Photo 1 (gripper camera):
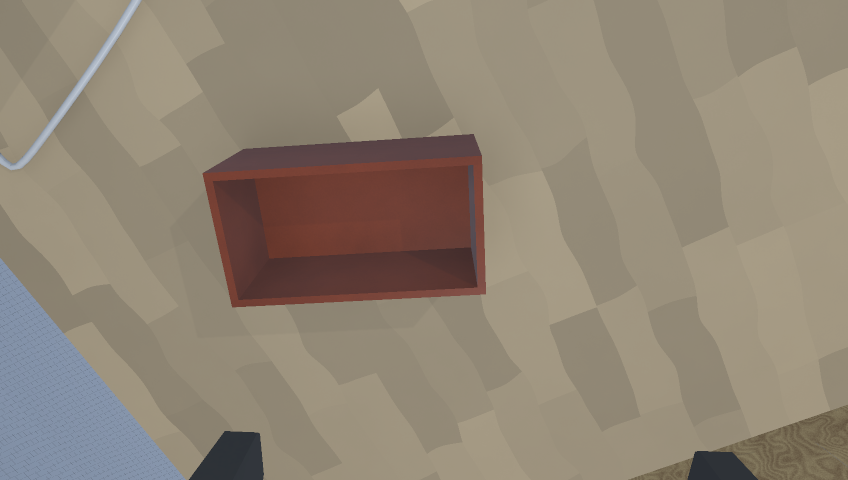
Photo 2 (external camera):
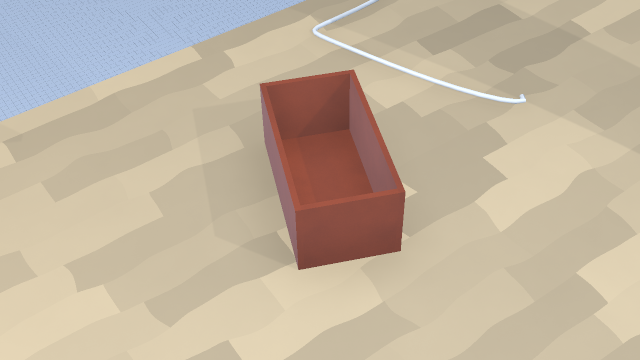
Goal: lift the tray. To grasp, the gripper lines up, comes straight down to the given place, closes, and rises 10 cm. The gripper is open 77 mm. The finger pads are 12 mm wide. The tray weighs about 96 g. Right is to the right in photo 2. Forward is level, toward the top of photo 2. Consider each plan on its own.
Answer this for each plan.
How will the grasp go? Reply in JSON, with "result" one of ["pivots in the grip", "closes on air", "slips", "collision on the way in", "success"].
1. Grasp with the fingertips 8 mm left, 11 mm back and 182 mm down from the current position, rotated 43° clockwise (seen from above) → {"result": "collision on the way in"}
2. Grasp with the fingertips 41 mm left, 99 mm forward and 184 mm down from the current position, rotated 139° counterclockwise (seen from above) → {"result": "collision on the way in"}
